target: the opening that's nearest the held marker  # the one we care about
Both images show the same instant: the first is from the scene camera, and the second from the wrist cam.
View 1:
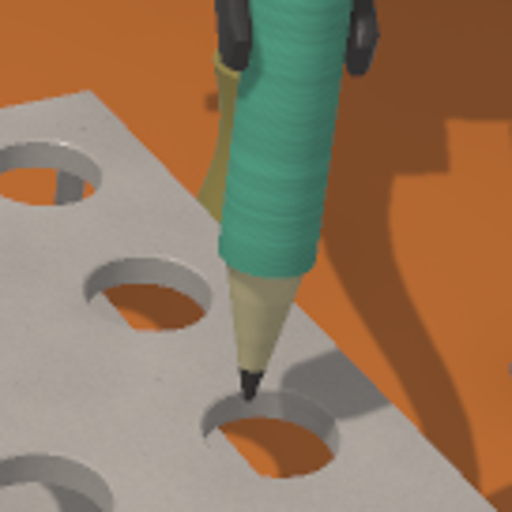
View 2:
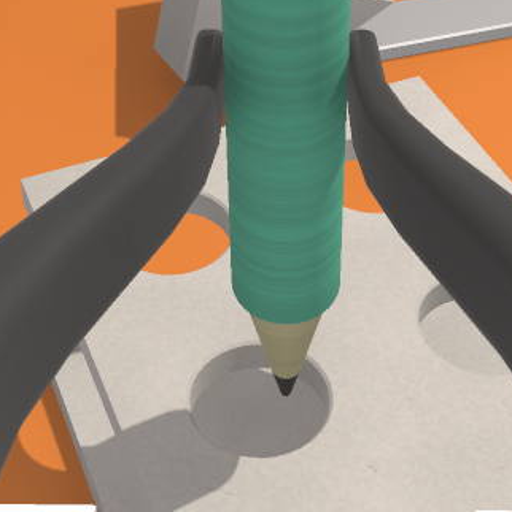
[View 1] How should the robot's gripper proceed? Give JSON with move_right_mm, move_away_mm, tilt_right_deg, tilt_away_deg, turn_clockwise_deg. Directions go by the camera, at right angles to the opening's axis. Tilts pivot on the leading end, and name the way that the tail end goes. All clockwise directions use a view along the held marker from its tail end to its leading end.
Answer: {"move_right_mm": 4.0, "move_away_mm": -1.4, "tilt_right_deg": 0, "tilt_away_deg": -5, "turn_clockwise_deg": 0}
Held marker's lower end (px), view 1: [248, 399]
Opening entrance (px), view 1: [272, 430]
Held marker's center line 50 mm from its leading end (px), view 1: [289, 86]
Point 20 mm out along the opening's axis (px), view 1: [288, 316]
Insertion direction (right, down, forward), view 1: [-0.11, 0.90, 0.41]
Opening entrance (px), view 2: [259, 396]
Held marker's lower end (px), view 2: [285, 392]
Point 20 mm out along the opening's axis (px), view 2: [260, 295]
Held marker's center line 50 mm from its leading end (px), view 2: [285, 133]
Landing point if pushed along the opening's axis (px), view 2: [285, 409]
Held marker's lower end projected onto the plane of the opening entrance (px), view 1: [245, 420]
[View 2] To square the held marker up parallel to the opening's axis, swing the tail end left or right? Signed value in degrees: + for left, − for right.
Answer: -1
